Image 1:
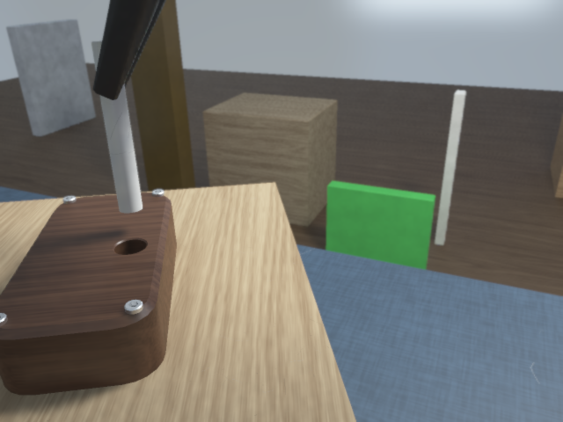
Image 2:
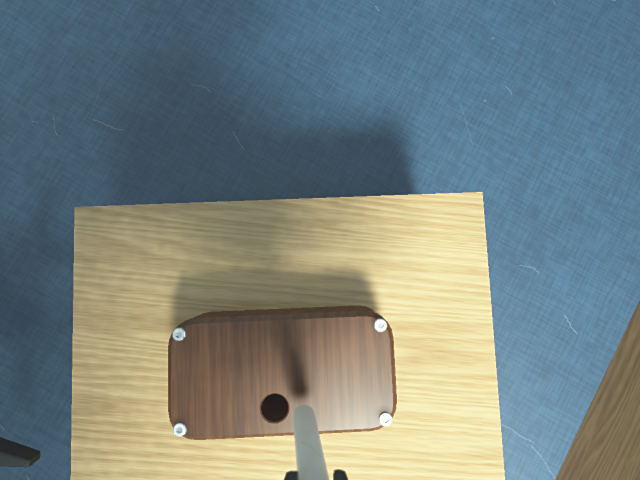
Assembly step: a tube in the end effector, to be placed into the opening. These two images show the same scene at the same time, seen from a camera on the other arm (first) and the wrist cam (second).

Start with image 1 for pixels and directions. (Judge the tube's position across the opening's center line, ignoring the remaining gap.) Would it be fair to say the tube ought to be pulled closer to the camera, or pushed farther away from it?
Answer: pulled
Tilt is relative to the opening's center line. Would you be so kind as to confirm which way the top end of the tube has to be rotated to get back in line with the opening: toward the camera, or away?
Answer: Toward
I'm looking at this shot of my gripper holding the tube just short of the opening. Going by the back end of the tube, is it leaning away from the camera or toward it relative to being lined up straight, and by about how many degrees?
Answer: Away from the camera, 5°
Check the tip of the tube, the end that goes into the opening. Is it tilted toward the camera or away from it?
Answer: Toward the camera
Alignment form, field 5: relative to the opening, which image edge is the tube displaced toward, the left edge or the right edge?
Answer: Right edge
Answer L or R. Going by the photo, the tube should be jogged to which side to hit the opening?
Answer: L
